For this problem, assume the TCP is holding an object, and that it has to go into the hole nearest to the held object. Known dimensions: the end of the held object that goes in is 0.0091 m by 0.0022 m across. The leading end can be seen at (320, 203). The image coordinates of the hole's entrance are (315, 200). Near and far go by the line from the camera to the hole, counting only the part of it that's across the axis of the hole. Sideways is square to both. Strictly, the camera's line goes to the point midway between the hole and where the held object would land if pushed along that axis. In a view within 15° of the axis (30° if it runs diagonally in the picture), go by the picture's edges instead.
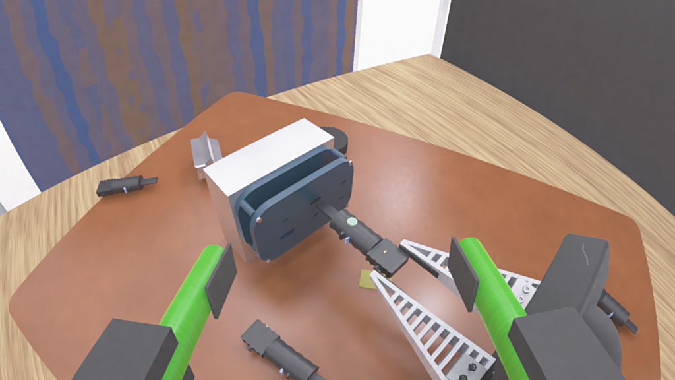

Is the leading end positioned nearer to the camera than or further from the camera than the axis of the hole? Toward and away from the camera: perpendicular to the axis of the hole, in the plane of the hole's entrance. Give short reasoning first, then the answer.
Leading end at (320, 203), hole at (315, 200)
Gap along the axis ≈ 2.9 mm
Pushed straight in, it lands at (317, 201)
Its miss has a component of 1.9 px further from the camera
Scale that way ≈ 0.69 px/mm
Offset = 1.9 / 0.69 = 2.8 mm
Answer: further
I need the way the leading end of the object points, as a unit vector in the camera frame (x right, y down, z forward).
[-0.70, -0.53, 0.49]
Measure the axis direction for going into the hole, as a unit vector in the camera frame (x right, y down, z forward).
[-0.70, -0.53, 0.49]
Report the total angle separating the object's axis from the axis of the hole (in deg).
0
